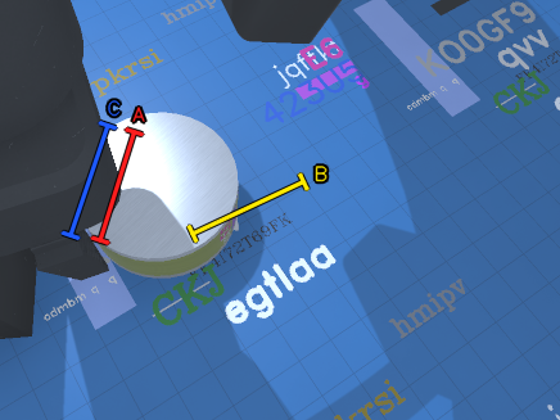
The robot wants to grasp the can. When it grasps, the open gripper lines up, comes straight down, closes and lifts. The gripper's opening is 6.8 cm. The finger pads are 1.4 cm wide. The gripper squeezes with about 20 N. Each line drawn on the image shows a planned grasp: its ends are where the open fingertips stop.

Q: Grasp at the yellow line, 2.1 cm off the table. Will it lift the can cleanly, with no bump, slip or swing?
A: No
